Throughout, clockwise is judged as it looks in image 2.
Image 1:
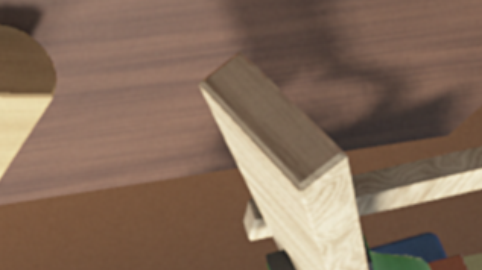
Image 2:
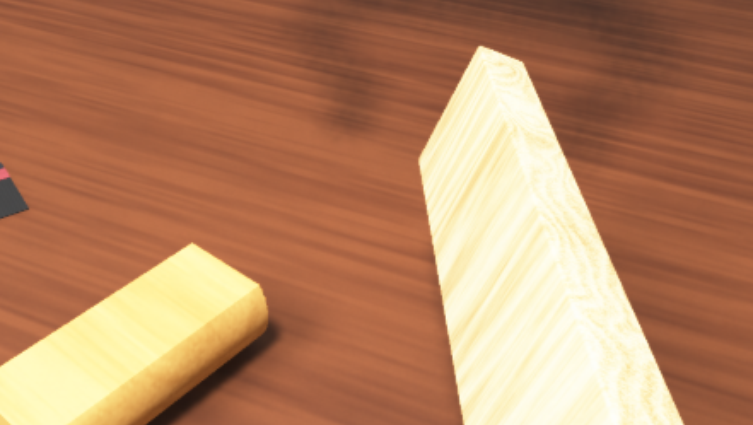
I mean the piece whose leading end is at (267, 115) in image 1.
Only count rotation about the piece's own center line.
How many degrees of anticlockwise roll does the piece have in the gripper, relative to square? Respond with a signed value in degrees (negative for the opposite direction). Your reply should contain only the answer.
-22
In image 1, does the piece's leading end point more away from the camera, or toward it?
toward
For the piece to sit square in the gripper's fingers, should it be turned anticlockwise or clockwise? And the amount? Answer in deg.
anticlockwise, 22°
